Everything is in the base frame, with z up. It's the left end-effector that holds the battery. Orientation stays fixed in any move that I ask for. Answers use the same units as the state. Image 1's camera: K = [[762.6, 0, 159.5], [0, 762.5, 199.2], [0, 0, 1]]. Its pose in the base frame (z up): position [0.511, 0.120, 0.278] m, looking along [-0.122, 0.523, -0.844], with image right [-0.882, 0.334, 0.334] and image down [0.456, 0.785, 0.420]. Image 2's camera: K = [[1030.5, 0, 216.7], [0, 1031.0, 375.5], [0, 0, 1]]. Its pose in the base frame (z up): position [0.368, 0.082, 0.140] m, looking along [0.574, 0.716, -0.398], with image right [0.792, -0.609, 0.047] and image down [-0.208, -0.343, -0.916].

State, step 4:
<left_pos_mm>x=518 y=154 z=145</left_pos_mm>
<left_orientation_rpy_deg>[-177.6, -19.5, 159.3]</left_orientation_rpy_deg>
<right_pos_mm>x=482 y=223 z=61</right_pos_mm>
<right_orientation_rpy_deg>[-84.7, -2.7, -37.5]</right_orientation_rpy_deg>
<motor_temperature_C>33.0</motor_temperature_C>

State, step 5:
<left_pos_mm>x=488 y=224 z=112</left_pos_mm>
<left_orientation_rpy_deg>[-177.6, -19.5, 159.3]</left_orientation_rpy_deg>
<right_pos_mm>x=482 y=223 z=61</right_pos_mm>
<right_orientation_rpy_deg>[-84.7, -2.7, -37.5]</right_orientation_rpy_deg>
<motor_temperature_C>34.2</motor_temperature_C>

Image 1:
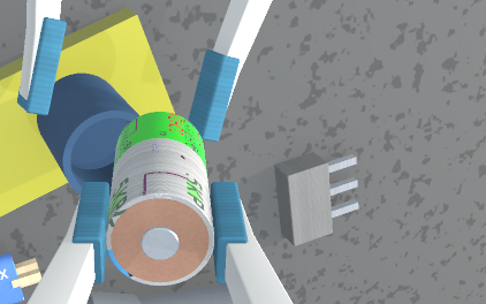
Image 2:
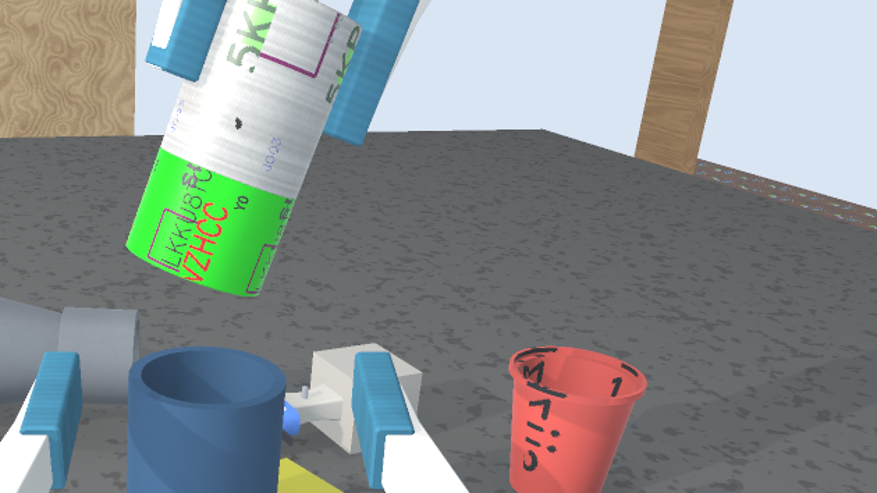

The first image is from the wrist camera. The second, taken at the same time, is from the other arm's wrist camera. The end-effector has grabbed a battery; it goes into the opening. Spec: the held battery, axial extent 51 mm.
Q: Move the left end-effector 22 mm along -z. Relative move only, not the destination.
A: x=0 y=0 z=-22
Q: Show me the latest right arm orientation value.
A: [-84.7, -2.7, -37.5]
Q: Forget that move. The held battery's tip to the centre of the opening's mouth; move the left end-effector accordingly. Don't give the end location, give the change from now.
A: x=11 y=8 z=-27
